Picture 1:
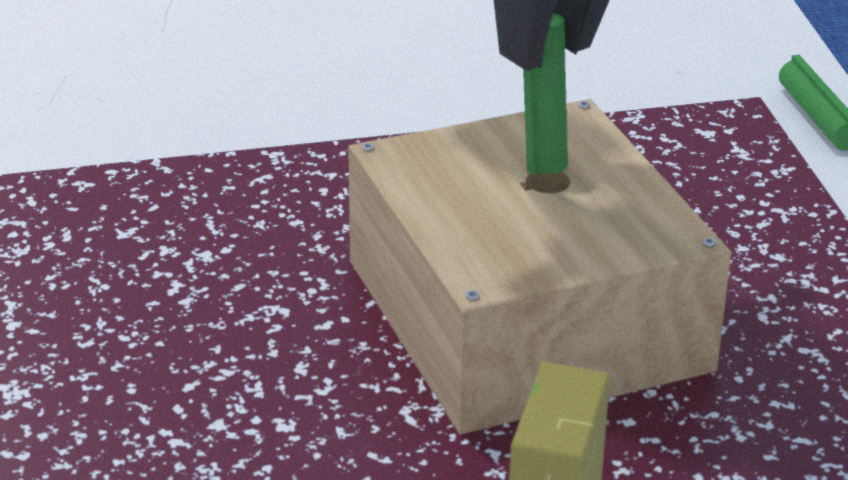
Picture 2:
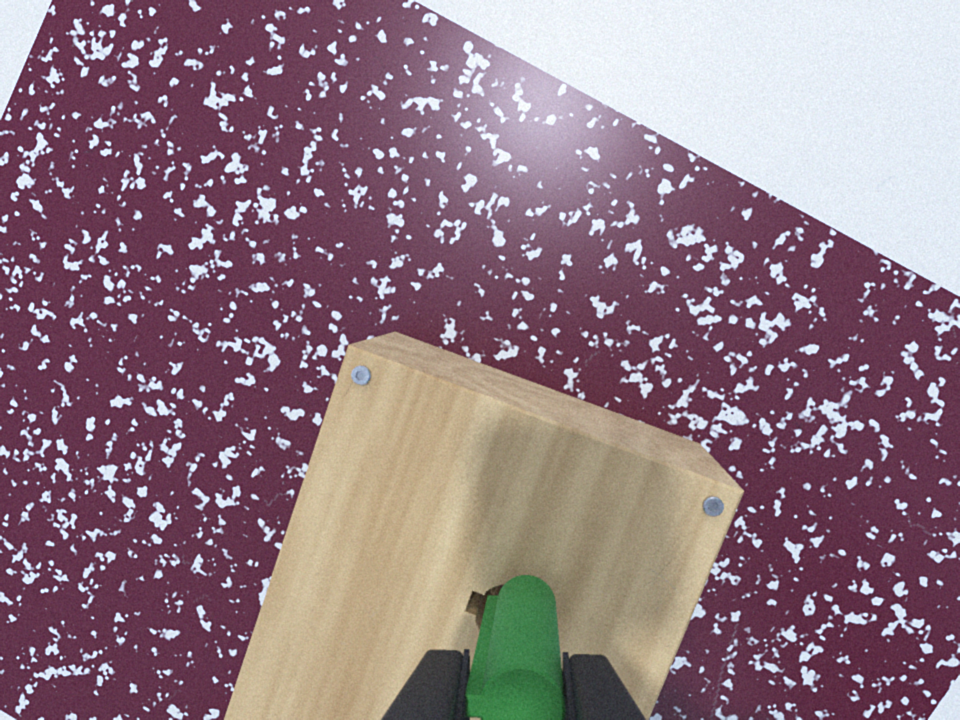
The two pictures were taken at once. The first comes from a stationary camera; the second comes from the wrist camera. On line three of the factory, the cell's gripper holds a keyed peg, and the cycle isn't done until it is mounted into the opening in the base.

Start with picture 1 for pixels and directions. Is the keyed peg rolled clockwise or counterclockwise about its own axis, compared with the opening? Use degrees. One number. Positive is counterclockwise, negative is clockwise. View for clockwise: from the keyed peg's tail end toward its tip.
20
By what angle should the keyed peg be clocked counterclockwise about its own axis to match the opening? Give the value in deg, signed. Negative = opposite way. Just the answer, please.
-20
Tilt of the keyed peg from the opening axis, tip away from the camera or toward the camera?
Toward
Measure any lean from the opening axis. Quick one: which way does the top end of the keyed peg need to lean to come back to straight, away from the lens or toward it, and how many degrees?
Toward the lens, 6°
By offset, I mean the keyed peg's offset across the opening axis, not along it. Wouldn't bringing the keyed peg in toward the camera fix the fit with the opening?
Yes
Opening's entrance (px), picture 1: (548, 181)
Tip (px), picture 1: (548, 166)
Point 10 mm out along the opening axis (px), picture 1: (549, 156)
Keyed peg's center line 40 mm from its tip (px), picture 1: (545, 61)
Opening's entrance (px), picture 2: (508, 616)
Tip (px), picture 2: (526, 603)
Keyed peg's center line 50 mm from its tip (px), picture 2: (522, 695)
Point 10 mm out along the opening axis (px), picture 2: (505, 636)
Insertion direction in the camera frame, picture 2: [0.10, -0.10, 0.99]
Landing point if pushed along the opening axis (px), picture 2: (526, 599)
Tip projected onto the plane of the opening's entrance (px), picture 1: (548, 171)
